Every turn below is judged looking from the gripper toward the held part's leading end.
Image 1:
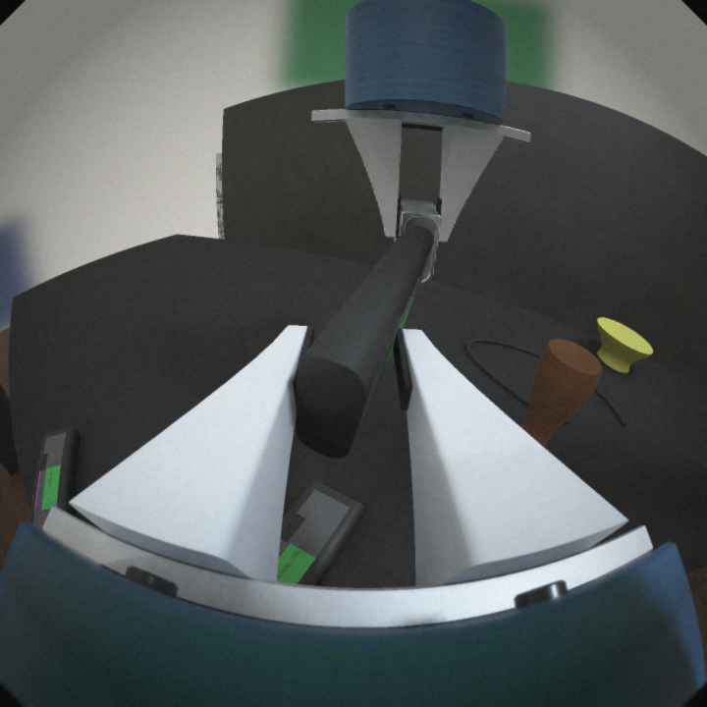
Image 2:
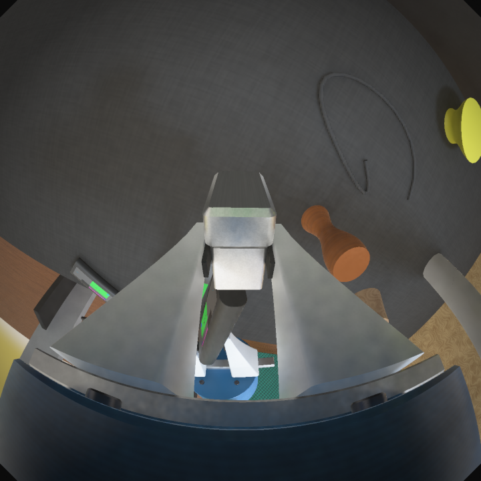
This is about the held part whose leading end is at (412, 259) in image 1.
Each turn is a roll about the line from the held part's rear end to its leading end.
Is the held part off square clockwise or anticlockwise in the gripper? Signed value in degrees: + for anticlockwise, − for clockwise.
-8
